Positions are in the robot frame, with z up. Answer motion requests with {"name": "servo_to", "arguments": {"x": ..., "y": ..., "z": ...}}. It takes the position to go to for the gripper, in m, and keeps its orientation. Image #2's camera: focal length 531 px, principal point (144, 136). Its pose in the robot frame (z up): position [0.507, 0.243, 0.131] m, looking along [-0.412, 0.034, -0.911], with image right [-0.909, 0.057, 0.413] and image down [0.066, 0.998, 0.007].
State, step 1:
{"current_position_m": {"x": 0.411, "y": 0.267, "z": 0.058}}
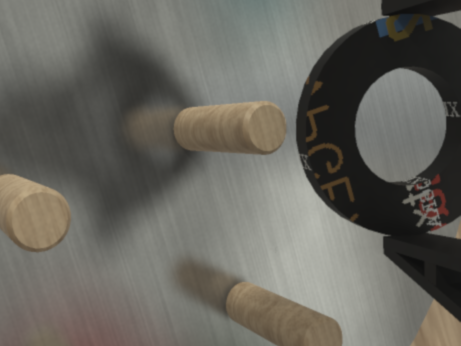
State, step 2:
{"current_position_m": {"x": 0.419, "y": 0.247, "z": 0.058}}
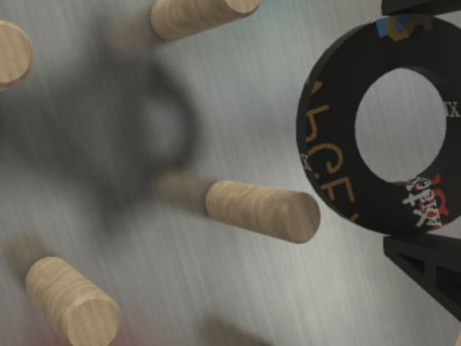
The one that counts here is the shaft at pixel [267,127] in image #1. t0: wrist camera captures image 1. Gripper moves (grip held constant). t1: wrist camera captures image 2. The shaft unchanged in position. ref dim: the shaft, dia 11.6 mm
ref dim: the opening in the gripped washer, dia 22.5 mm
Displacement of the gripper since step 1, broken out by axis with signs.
{"x": 0.008, "y": -0.020, "z": 0.000}
